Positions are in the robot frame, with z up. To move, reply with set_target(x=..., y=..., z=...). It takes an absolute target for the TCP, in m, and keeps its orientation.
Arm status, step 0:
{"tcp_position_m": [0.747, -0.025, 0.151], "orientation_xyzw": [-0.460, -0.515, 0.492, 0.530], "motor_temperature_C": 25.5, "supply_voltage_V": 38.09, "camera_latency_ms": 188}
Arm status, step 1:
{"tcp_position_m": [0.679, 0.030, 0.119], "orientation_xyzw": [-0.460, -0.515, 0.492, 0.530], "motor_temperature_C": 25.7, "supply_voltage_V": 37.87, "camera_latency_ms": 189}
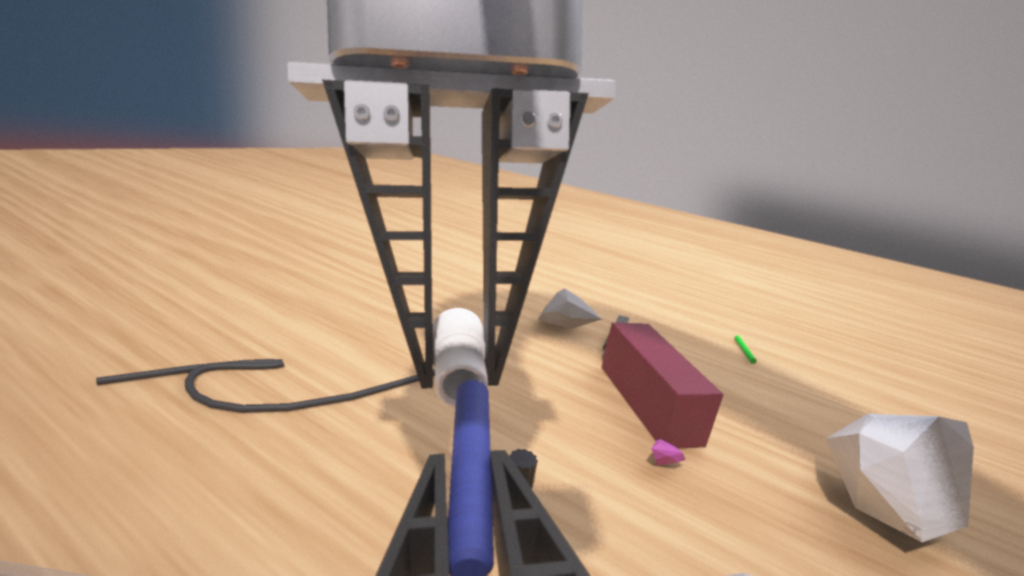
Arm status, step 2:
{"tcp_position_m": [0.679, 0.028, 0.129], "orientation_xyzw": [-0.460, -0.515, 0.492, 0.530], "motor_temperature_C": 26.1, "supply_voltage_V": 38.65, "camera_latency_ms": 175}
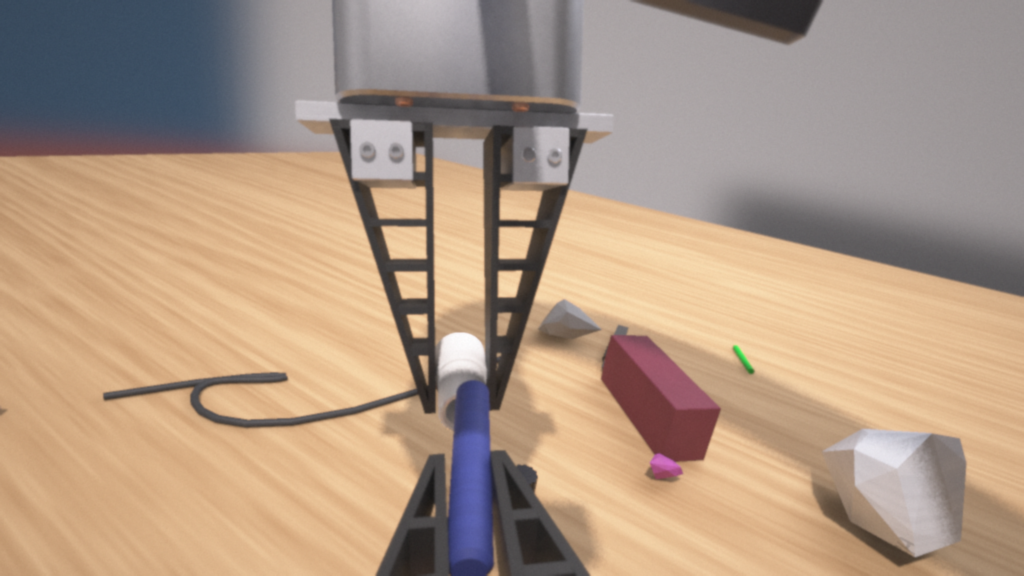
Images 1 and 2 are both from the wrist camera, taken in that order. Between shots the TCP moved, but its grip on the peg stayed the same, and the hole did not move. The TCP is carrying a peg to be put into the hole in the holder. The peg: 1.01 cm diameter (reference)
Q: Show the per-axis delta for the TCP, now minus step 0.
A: [-0.068, 0.053, -0.022]
